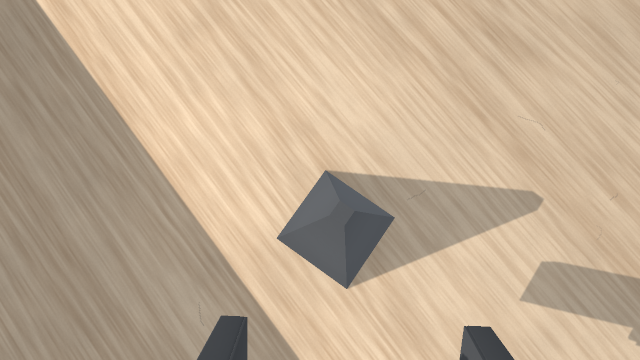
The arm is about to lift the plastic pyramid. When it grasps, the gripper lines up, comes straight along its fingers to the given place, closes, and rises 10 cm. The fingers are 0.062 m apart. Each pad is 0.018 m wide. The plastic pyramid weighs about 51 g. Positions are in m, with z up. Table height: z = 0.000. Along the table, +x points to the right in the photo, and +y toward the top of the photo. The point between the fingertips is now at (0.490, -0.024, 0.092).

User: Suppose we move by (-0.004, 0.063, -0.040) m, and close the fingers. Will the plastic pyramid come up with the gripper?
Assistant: No.

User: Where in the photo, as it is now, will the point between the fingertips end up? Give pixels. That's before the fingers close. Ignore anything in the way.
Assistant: (335, 166)
